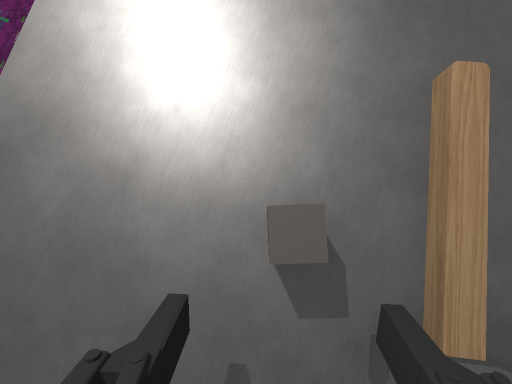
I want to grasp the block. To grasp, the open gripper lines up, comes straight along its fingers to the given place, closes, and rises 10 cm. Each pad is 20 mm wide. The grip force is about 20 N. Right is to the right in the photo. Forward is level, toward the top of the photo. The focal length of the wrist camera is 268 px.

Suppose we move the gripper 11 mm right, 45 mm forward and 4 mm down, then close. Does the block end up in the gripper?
No.
